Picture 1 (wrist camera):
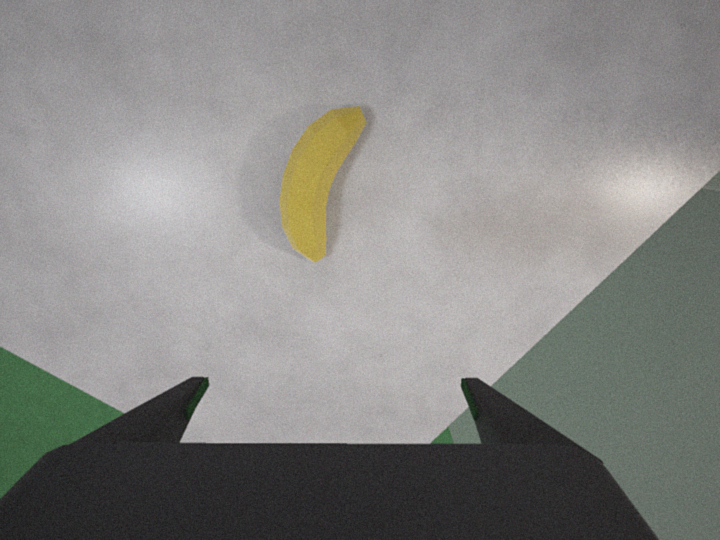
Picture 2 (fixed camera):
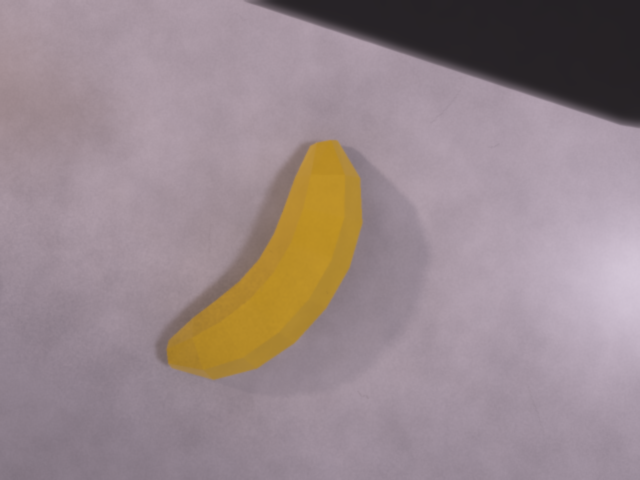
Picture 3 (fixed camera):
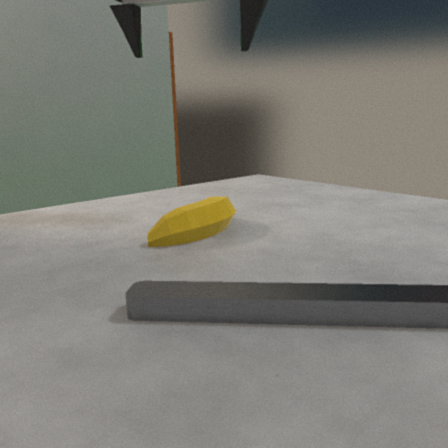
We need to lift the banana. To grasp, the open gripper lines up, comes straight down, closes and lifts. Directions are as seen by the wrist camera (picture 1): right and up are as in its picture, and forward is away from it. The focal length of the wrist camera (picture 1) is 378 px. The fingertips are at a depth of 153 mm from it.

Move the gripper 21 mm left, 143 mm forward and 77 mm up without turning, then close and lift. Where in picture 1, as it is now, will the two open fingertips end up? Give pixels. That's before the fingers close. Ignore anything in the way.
(254, 228) and (385, 229)

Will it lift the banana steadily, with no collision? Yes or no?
Yes

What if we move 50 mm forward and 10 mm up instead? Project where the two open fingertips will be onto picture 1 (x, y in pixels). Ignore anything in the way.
(246, 334) and (436, 335)

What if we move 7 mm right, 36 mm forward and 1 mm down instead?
(251, 362) and (454, 363)
